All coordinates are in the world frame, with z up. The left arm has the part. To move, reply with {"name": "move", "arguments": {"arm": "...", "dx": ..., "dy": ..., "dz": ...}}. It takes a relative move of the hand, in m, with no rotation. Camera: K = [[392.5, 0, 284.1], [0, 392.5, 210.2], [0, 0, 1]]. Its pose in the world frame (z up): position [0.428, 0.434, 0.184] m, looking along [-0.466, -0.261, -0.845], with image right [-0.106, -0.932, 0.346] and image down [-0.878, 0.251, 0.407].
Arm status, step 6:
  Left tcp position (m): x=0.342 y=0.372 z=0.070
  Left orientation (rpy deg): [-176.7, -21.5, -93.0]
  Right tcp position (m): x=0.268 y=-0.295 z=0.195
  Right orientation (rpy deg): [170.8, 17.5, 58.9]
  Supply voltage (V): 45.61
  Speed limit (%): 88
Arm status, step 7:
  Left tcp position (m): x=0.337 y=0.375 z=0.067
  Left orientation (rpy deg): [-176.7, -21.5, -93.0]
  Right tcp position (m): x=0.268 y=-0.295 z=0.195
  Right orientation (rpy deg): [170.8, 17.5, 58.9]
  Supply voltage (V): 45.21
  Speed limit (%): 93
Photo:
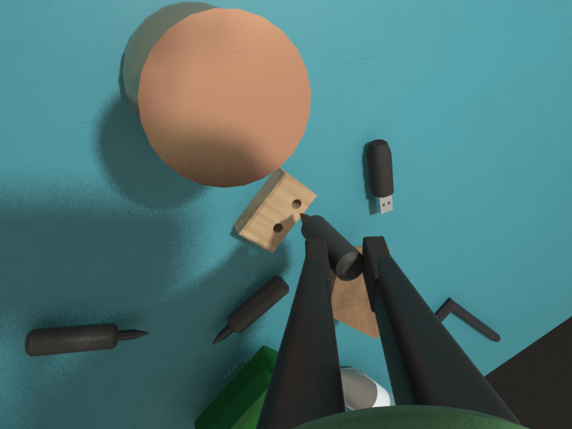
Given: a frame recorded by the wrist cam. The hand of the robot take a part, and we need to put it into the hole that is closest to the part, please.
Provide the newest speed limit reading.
93%

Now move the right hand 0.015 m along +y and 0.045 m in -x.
{"name": "move", "arguments": {"arm": "right", "dx": -0.045, "dy": 0.015, "dz": 0.000}}

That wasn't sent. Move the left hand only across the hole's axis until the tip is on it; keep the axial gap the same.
{"name": "move", "arguments": {"arm": "left", "dx": 0.002, "dy": -0.001, "dz": 0.000}}
